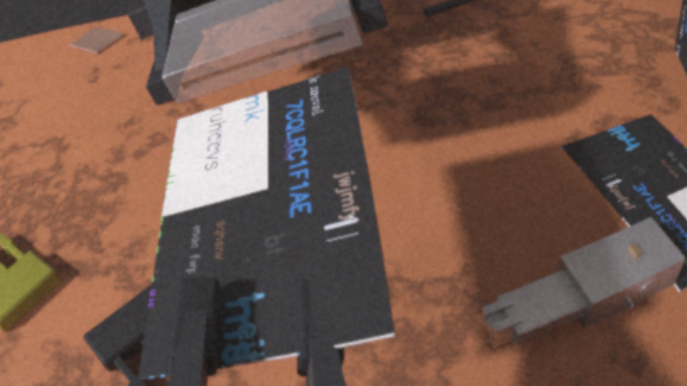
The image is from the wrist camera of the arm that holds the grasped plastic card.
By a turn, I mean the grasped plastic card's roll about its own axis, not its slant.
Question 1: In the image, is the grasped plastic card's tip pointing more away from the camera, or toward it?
away
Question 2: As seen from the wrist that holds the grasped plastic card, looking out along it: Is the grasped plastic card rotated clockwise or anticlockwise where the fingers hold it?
anticlockwise
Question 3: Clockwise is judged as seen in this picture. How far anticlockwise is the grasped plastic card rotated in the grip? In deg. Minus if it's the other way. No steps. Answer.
22
